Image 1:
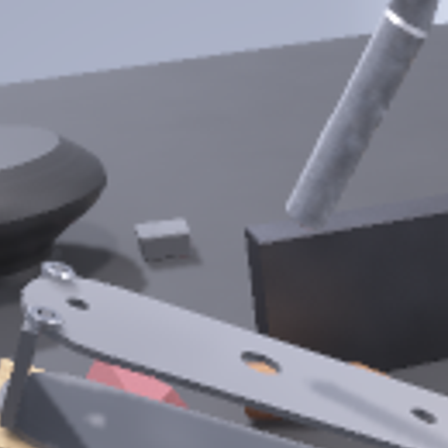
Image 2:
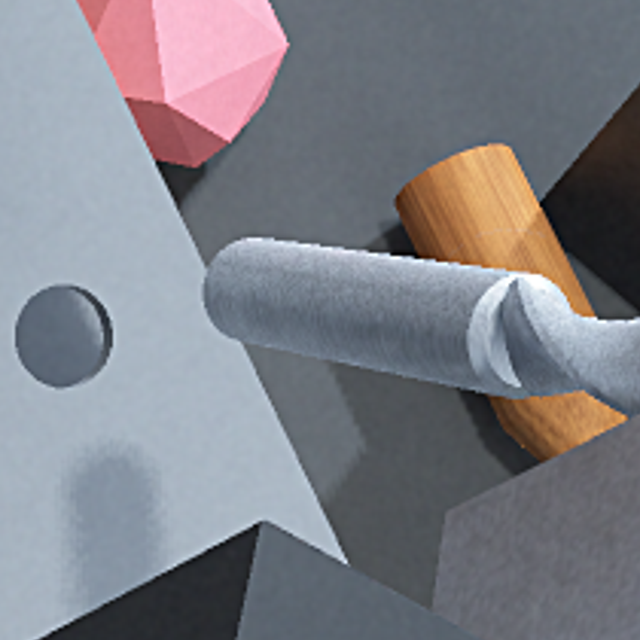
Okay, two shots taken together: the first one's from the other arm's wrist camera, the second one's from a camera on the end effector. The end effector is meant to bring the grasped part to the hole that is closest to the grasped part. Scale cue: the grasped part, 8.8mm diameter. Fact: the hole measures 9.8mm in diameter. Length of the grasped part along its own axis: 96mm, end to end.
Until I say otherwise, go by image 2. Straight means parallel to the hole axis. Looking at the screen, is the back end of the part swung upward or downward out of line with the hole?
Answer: downward
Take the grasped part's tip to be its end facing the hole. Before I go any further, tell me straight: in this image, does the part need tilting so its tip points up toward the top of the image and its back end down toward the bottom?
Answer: No
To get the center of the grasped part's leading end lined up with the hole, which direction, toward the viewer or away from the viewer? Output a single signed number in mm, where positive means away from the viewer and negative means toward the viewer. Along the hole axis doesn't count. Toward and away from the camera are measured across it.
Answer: 0.4
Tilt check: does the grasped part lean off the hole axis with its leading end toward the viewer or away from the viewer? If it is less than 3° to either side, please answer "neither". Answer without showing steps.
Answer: Away
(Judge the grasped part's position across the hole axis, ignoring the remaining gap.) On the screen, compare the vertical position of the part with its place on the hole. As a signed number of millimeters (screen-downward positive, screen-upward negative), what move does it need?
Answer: +2.3 mm
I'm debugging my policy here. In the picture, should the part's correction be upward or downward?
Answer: Downward
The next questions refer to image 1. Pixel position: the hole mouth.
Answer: [261, 363]
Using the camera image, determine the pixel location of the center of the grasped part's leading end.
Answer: [303, 220]
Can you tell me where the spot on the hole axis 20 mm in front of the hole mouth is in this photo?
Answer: [293, 280]
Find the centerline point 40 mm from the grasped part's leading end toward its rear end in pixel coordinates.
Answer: [399, 35]
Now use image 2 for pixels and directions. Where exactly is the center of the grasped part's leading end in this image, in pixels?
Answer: [247, 289]
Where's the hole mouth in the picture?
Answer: [64, 336]
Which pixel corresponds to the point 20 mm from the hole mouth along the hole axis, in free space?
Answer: [175, 324]
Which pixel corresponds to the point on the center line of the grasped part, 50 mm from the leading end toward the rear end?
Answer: [586, 347]
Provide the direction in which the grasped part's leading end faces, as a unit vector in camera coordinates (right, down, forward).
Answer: [-0.66, -0.04, 0.75]
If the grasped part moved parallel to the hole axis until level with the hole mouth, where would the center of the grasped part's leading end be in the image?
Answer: [58, 312]
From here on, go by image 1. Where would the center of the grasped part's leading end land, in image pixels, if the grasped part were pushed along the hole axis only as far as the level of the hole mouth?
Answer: [251, 358]
